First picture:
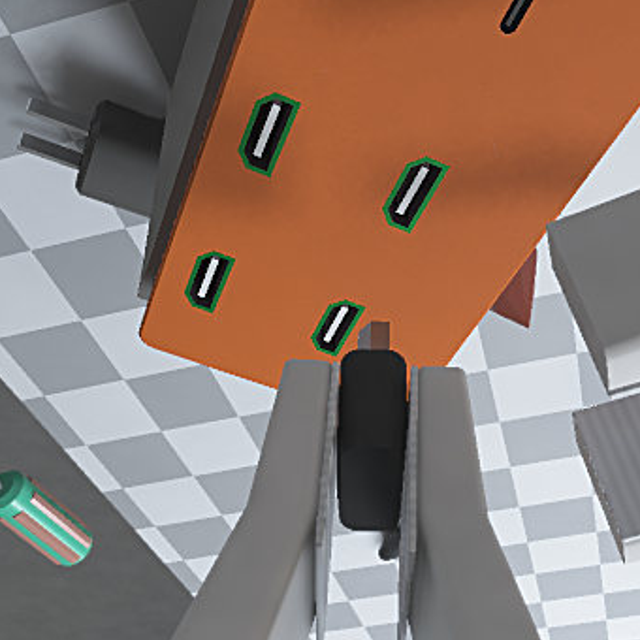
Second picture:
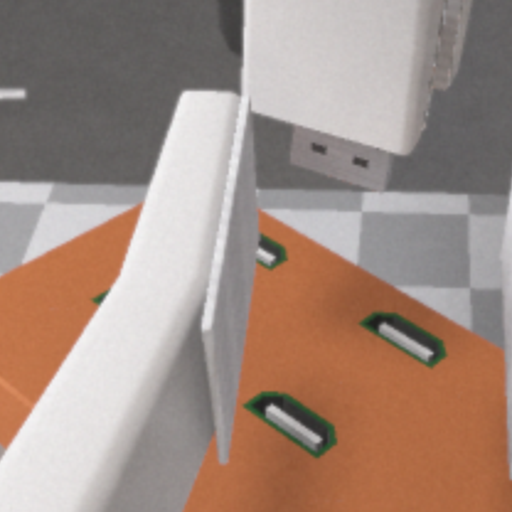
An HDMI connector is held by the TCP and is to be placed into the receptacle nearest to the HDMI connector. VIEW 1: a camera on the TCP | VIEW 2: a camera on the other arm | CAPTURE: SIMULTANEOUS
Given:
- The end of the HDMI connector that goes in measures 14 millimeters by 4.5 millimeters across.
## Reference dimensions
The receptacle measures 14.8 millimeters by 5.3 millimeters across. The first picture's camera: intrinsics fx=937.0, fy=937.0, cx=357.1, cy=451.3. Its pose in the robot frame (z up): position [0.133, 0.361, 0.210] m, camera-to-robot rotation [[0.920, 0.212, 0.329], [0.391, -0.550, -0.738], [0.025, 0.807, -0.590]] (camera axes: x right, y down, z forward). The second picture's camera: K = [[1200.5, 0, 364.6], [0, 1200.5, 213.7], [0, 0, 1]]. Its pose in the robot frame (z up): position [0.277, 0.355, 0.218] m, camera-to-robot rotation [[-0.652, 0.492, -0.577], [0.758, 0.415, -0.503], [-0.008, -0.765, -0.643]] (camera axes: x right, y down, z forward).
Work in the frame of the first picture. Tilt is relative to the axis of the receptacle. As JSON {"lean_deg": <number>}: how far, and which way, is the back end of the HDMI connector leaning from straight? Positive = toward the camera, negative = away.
{"lean_deg": 6}
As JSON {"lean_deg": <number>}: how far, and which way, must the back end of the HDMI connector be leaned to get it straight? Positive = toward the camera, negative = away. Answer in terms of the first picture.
{"lean_deg": -6}
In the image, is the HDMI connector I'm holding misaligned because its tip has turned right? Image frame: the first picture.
No
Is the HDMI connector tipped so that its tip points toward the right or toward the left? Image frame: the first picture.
Its tip points toward the left.
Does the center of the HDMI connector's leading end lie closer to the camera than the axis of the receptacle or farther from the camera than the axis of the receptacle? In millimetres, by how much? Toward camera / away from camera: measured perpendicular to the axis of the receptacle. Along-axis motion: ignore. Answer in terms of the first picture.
Closer, 3.9 mm
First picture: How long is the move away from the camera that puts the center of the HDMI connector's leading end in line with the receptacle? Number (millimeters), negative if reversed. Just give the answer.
3.9
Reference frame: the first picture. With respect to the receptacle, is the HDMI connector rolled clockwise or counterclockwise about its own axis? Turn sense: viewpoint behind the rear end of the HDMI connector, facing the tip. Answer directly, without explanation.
Counterclockwise
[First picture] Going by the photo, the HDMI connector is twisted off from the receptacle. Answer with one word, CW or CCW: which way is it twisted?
CCW
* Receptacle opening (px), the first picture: [411, 193]
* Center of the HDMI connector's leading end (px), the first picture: [372, 356]
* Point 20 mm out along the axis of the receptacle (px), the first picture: [407, 264]
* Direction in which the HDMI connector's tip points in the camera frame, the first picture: [0.02, -0.72, 0.70]
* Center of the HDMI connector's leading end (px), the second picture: [341, 170]
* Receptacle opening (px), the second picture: [294, 420]
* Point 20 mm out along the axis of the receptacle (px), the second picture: [298, 326]
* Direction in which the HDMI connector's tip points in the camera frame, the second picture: [-0.14, 0.76, 0.64]
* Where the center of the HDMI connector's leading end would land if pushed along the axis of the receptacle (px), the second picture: [326, 408]
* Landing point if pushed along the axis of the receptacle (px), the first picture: [388, 174]
